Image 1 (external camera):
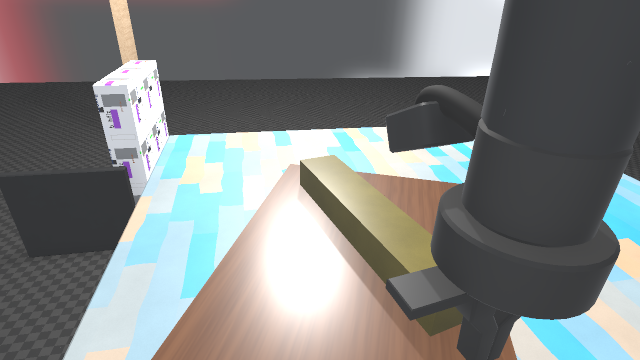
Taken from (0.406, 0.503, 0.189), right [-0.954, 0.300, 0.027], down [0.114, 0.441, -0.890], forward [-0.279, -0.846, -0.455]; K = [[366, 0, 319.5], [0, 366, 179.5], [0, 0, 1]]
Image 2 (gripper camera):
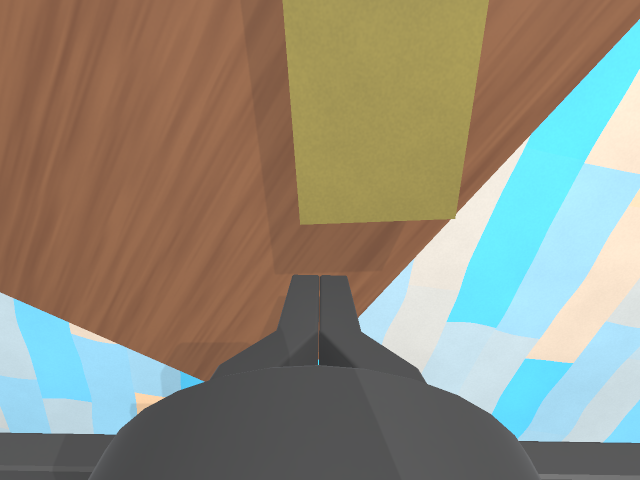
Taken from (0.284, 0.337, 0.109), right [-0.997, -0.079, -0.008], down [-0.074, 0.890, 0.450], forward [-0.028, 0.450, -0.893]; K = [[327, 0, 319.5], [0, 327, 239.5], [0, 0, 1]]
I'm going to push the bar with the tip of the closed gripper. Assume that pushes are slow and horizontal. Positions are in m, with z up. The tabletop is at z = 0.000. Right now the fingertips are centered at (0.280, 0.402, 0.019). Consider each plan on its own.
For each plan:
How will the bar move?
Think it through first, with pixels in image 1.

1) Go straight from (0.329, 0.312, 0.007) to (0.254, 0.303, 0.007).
Center of mass: (368, 220)
Path: (335, 275) to (418, 250)
Looking along the push, its line passes 0.044 m right of the center of mass.
Pushing on the right turns it counterclockwise.
Answer: It slides, and turns counterclockwise by about 25° (seen from above).

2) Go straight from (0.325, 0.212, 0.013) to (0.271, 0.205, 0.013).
Center of mass: (368, 220)
Path: (304, 200) to (353, 190)
Looking along the push, its line passes 0.055 m left of the center of mass.
Pushing on the left turns it clockwise.
Answer: It slides, and turns clockwise by about 20° (seen from above).

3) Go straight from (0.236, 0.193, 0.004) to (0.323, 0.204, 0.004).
Center of mass: (368, 220)
Path: (379, 188) to (303, 204)
Looking along the push, its line passes 0.063 m right of the center of mass.
Pushing on the right turns it counterclockwise.
Answer: It slides, and turns counterclockwise by about 30° (seen from above).

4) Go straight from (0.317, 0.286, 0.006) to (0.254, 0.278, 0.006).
Center of mass: (368, 220)
Path: (337, 252) to (403, 234)
Looking along the push, its line passes 0.019 m right of the center of mass.
Pushing on the right turns it counterclockwise.
Answer: It slides, and turns counterclockwise by about 30° (seen from above).

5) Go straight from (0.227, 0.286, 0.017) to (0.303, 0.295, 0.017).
Center of mass: (368, 220)
Path: (438, 223) to (360, 244)
Looking along the push, its line passes 0.031 m left of the center of mass.
Pushing on the left turns it clockwise.
Answer: It slides, and turns clockwise by about 30° (seen from above).

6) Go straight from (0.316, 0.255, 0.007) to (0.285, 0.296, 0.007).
Center of mass: (368, 220)
Path: (326, 228) to (380, 251)
Looking along the push, its line passes 0.024 m right of the center of mass.
Pushing on the right turns it counterclockwise.
Answer: It slides, and turns counterclockwise by about 10° (seen from above).

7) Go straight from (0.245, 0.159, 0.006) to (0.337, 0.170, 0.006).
Center of mass: (368, 220)
Path: (359, 174) to (282, 188)
Looking along the push, its line passes 0.098 m right of the center of mass.
Pushing on the right turns it counterclockwise.
Answer: It slides, and turns counterclockwise by about 30° (seen from above).

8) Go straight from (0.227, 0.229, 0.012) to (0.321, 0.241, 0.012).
Center of mass: (368, 220)
Path: (404, 197) to (317, 216)
Looking along the push, its line passes 0.026 m right of the center of mass.
Pushing on the right turns it counterclockwise.
Answer: It slides, and turns counterclockwise by about 35° (seen from above).
